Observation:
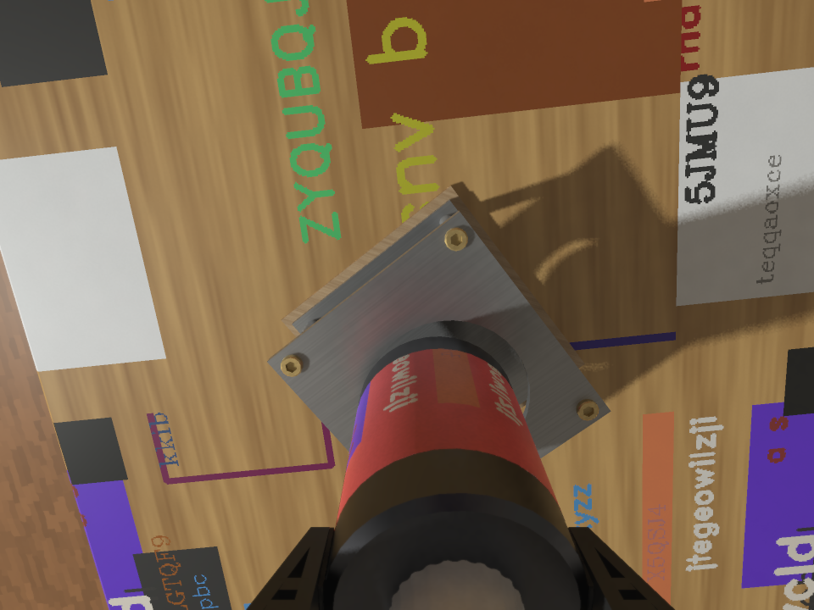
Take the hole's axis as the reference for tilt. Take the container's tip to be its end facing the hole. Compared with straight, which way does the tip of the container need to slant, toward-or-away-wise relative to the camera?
Away from the camera

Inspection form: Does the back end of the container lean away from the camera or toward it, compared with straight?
The back end leans 2° away from the camera.

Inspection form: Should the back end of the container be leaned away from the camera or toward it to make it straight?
The back end should be leaned 2° toward the camera.

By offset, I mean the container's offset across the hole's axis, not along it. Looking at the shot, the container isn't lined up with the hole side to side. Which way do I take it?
Right

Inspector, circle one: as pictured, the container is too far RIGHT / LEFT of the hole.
Left

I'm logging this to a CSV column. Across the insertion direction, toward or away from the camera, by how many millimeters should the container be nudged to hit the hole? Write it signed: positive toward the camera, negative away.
1

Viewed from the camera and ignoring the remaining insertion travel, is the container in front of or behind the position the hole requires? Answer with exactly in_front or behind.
behind
